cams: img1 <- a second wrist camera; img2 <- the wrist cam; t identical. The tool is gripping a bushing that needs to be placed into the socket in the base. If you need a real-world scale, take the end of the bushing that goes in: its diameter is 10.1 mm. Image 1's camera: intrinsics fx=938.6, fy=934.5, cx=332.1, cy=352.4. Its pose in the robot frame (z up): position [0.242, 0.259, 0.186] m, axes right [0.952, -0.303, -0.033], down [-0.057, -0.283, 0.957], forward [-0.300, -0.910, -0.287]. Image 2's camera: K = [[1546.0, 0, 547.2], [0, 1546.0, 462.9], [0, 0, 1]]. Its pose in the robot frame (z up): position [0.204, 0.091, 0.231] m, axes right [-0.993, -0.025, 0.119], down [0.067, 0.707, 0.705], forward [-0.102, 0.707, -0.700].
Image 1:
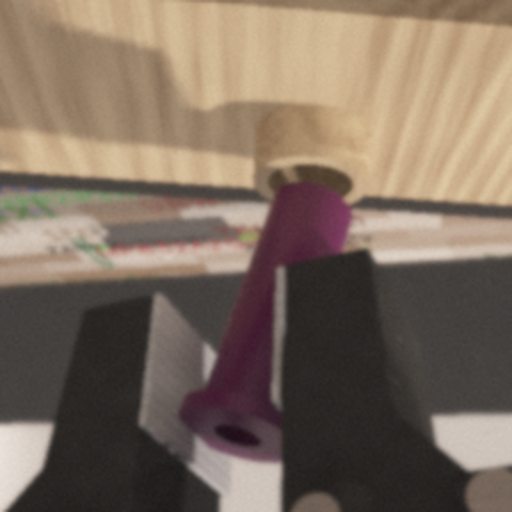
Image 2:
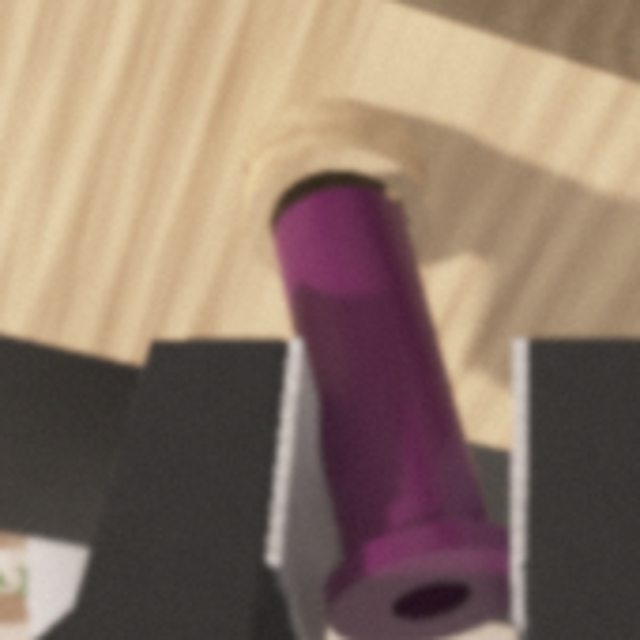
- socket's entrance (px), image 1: (310, 184)
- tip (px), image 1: (312, 208)
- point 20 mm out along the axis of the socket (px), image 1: (303, 341)
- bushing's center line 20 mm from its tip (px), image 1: (266, 348)
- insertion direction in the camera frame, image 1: [0.03, -0.96, 0.29]
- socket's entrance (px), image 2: (339, 226)
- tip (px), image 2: (339, 233)
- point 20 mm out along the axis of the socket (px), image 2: (346, 404)
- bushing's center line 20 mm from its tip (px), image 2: (396, 458)
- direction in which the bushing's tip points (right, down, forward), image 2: [-0.26, -0.84, 0.48]
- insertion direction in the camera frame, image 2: [-0.12, -0.70, 0.70]
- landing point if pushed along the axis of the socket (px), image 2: (338, 212)
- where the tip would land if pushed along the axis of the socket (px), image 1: (313, 189)
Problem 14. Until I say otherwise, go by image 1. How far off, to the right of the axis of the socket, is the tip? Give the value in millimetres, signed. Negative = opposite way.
0.4
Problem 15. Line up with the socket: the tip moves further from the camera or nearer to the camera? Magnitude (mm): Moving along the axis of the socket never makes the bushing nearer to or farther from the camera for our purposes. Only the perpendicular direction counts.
nearer, 1.2 mm
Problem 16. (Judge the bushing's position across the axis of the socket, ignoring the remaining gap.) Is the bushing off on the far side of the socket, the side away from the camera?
Yes
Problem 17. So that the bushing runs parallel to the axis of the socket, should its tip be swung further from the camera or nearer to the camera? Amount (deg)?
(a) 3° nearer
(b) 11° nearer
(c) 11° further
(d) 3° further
b
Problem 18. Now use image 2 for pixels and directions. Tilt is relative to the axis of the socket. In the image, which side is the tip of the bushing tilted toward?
Left
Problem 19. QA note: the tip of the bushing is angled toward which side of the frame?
Left
